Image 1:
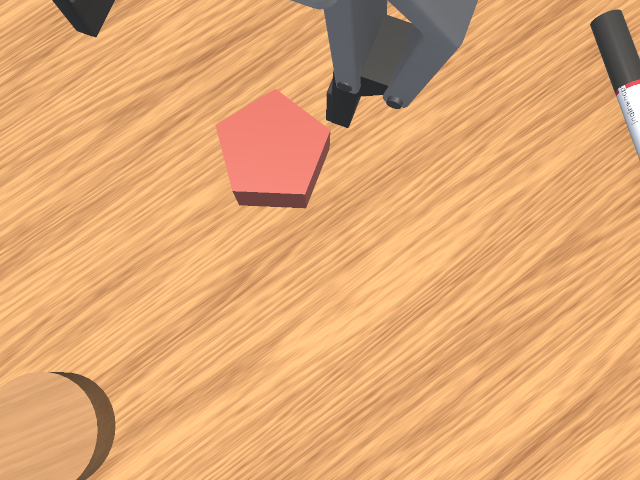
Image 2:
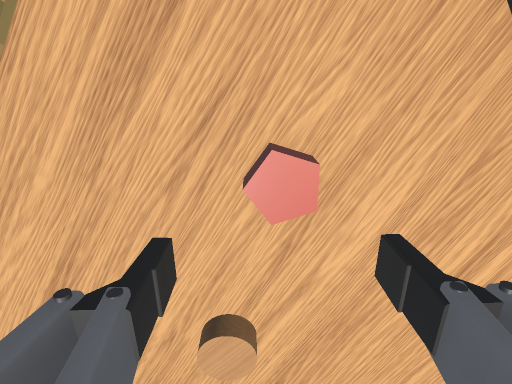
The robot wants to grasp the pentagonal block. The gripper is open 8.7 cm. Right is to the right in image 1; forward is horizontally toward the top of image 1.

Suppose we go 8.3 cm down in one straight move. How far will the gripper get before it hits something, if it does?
All the way
